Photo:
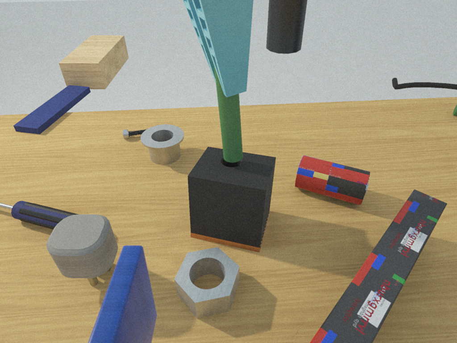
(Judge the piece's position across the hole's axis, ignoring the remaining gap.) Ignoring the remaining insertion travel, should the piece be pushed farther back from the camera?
Yes.
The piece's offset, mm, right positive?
1.1 mm
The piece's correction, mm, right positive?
-1.1 mm
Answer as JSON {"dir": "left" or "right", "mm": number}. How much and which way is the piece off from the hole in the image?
{"dir": "right", "mm": 1.1}
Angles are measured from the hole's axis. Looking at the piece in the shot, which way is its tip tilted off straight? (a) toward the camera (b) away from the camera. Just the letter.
b
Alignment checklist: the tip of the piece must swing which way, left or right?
left
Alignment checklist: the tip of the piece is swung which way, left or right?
right
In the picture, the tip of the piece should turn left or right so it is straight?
left
